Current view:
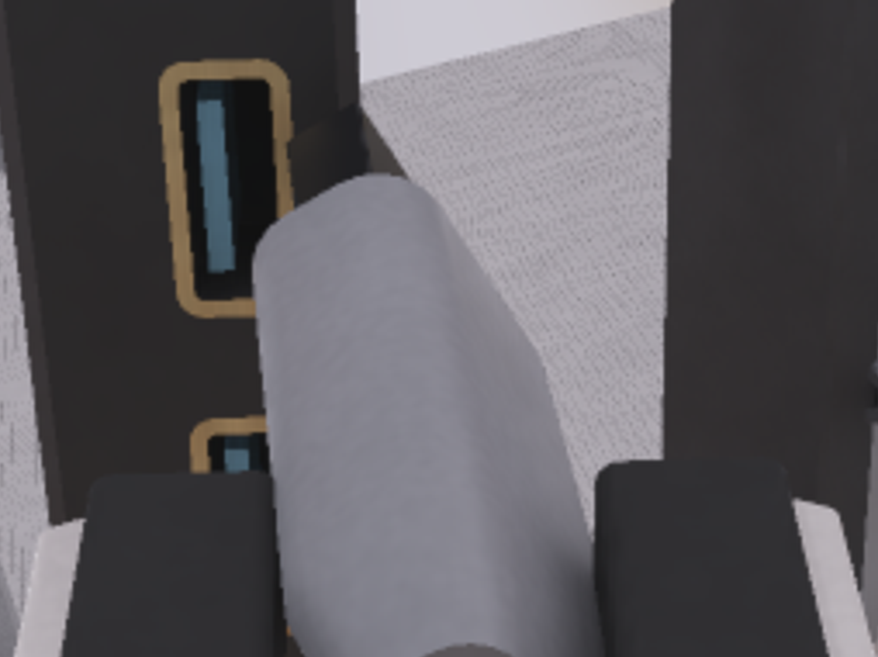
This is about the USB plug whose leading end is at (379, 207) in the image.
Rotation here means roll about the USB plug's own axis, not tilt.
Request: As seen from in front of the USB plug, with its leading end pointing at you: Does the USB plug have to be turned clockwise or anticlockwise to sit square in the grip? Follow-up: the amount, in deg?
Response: anticlockwise, 29 degrees
